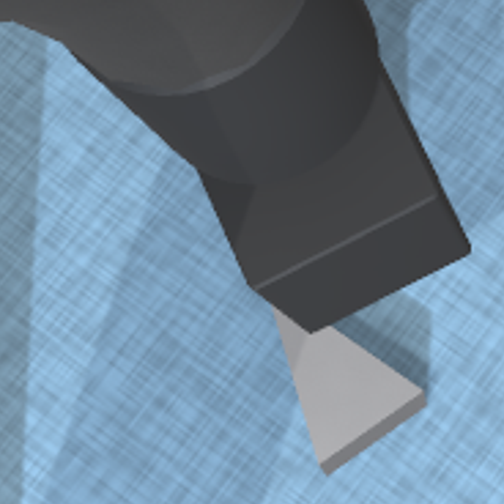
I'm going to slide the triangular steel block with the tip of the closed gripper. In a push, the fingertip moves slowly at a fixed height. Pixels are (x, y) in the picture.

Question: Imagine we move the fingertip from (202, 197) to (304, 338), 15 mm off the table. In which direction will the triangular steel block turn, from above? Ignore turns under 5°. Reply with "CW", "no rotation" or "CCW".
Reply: no rotation

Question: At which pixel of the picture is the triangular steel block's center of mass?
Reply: (338, 385)

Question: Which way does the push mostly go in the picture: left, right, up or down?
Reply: down
